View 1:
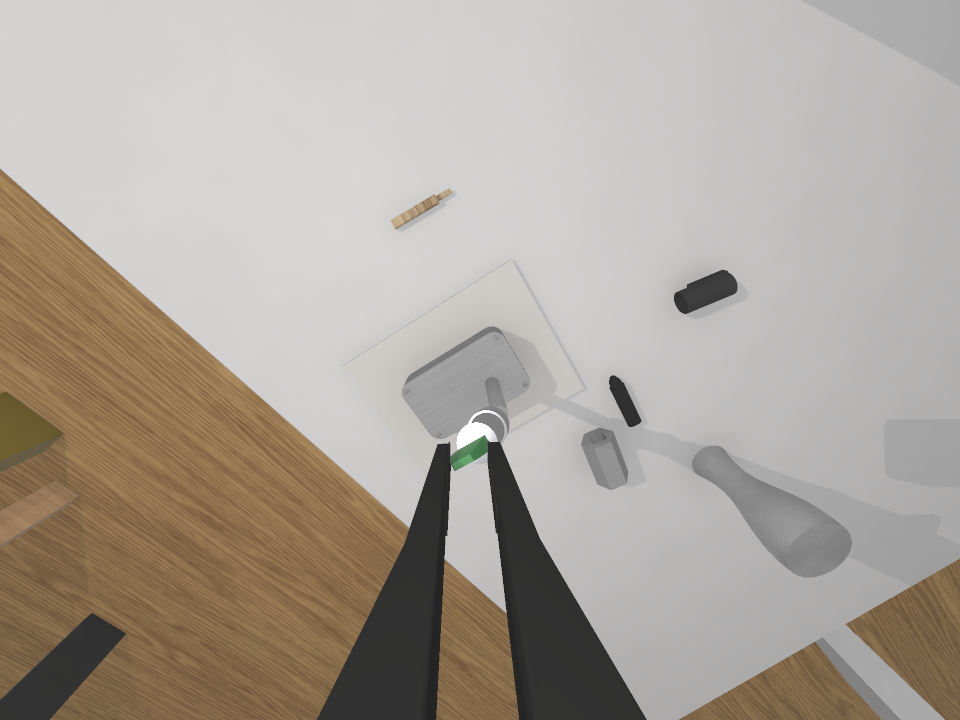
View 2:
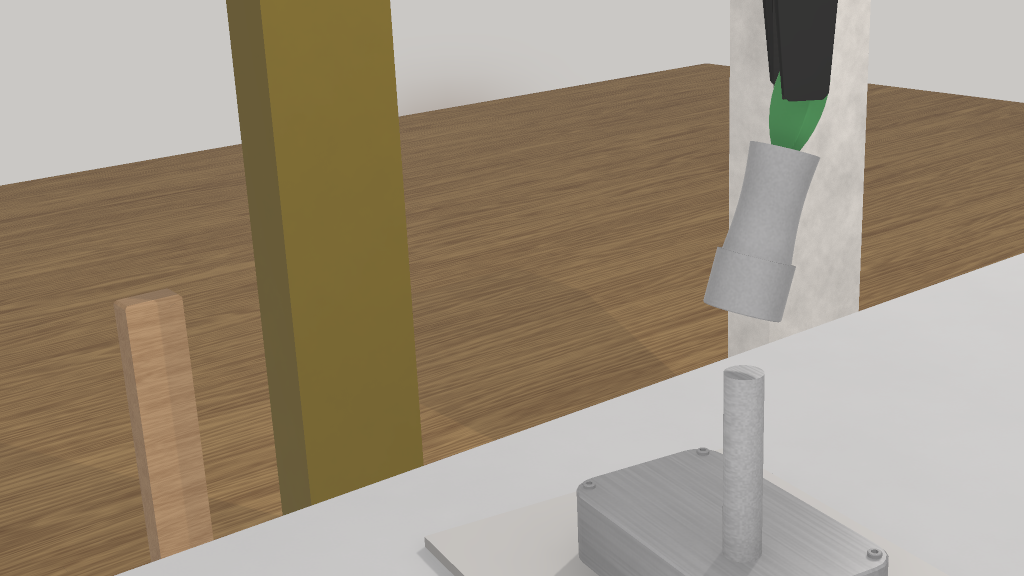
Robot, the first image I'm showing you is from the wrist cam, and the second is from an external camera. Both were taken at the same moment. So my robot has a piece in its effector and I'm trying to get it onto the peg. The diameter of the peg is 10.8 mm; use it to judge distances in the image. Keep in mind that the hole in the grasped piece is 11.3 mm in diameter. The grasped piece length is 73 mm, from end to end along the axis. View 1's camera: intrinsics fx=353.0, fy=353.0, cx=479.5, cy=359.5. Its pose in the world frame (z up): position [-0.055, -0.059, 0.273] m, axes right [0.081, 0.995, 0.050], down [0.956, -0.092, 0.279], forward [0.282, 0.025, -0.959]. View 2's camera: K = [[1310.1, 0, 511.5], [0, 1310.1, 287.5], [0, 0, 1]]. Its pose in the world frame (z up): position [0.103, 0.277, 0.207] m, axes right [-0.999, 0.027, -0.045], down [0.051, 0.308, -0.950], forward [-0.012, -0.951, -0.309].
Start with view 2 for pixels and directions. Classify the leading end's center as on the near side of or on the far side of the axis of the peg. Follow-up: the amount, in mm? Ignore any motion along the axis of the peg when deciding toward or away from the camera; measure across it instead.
far side, 6.3 mm
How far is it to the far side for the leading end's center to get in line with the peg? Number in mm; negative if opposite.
-6.3
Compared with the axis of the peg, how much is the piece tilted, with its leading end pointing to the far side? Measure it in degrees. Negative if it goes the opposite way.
-15
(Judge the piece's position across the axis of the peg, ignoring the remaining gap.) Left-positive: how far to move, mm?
-0.7 mm
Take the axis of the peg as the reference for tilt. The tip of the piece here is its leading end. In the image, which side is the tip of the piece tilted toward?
Left
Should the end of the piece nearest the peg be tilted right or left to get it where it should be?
right
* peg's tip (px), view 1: (499, 413)
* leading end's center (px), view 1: (491, 424)
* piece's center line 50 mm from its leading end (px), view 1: (474, 446)
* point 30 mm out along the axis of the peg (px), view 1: (505, 437)
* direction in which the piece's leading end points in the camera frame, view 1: [0.17, -0.01, 0.98]
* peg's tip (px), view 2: (744, 372)
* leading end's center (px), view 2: (741, 311)
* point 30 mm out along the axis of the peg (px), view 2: (745, 264)
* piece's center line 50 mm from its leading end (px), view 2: (790, 128)
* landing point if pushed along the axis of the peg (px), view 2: (741, 363)
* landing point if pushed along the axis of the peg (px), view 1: (489, 413)
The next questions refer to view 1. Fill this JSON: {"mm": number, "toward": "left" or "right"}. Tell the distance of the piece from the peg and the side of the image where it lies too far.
{"mm": 6.2, "toward": "left"}
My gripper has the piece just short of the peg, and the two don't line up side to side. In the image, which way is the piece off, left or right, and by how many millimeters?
Left, 6.2 mm
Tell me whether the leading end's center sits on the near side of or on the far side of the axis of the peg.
near side
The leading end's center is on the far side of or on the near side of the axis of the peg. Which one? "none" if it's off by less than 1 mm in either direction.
near side
